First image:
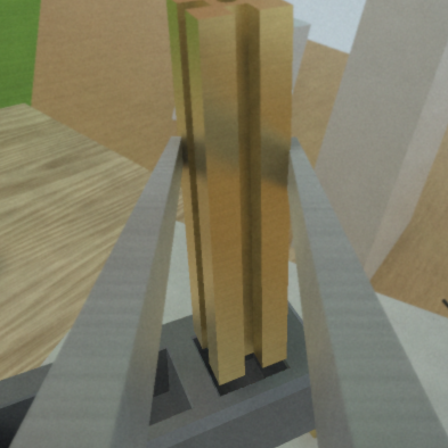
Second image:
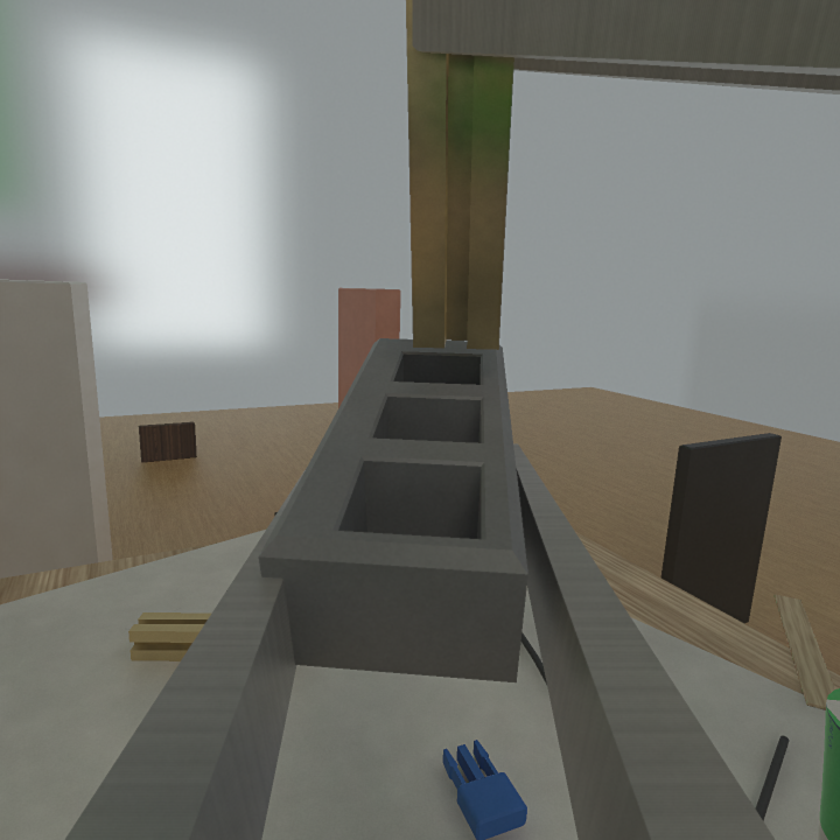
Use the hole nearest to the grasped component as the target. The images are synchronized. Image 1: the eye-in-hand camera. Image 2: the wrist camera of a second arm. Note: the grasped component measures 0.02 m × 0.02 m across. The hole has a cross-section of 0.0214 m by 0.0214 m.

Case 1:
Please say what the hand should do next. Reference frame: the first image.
Move the grasped component 5.2 mm away from the viewer. Then slide it straight in.
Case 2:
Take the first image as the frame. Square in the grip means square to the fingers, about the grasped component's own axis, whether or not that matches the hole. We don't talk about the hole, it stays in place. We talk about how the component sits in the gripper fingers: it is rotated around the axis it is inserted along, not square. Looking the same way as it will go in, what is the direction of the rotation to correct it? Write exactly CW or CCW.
CW
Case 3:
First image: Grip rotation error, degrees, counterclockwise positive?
+24°
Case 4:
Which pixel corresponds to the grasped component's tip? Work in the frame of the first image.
[238, 343]
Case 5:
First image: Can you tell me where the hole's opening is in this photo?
[238, 351]
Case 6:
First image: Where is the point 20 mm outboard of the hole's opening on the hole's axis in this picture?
[239, 302]
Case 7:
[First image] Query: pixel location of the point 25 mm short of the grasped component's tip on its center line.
[236, 277]
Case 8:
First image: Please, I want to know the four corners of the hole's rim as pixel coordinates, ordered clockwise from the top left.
[192, 337], [254, 315], [287, 367], [220, 394]
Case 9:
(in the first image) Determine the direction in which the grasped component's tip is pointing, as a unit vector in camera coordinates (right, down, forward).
[0.03, 0.90, 0.44]
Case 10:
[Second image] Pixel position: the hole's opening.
[439, 366]
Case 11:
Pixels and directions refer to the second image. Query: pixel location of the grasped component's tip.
[458, 334]
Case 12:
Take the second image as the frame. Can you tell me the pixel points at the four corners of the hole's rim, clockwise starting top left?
[403, 352], [480, 354], [480, 383], [392, 380]
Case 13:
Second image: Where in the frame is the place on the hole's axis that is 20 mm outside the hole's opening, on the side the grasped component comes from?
[440, 289]
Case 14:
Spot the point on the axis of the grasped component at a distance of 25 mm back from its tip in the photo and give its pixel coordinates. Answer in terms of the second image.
[459, 229]
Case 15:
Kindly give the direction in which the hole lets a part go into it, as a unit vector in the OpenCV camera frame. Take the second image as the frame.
[0.00, 0.90, 0.43]
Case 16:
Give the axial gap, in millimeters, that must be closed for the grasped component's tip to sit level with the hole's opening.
9.6 mm
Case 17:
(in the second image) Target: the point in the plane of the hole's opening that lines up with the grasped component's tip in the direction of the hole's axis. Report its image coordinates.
[456, 370]
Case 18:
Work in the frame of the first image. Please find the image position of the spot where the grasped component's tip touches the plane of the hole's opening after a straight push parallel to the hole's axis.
[238, 366]
